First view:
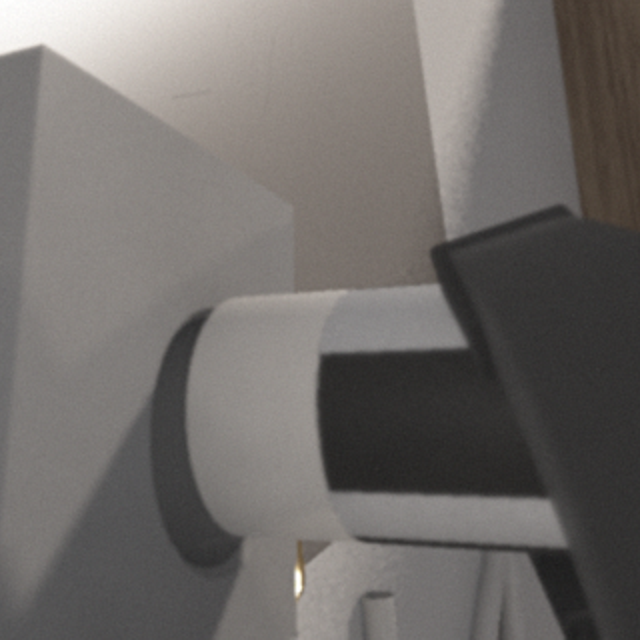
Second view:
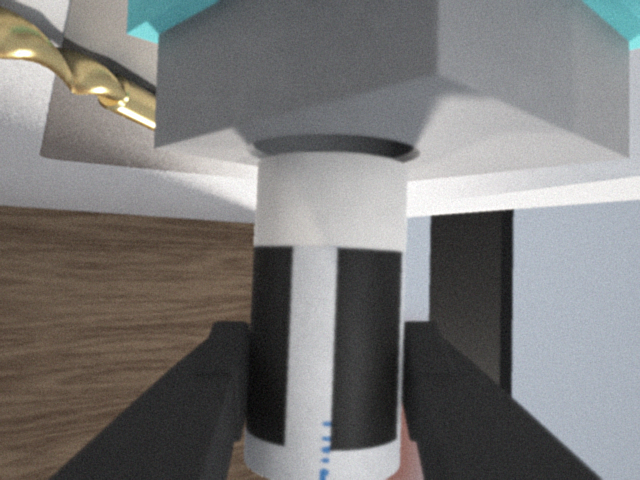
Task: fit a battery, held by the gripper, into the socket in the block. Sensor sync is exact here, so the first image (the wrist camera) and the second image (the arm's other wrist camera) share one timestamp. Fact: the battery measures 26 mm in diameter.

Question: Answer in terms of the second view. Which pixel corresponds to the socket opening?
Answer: [333, 153]
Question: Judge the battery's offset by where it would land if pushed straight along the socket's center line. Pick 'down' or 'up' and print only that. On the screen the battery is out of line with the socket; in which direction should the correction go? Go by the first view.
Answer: down
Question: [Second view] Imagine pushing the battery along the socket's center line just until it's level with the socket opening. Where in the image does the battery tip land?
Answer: [333, 158]
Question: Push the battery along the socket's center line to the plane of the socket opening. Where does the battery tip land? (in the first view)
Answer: [231, 413]
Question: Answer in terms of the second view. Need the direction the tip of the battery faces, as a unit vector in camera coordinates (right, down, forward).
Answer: [0.04, -1.00, 0.06]
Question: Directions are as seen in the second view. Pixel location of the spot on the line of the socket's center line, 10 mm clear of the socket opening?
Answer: [331, 213]
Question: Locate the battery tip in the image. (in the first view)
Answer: [241, 413]
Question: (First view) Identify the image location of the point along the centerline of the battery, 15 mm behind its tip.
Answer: [367, 412]
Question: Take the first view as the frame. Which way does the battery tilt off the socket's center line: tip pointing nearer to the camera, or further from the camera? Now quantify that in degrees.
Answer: 0°
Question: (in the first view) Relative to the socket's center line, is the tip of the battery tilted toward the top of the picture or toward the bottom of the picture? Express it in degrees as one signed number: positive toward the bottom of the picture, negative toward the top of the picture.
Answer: -1
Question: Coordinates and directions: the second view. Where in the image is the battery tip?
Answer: [332, 165]
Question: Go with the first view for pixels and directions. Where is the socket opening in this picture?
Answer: [219, 438]
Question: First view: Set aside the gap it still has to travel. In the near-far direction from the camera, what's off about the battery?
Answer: It's too far from the camera.
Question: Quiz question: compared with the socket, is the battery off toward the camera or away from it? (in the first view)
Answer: Away from it
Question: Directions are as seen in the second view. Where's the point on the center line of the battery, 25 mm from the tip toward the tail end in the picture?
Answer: [327, 310]
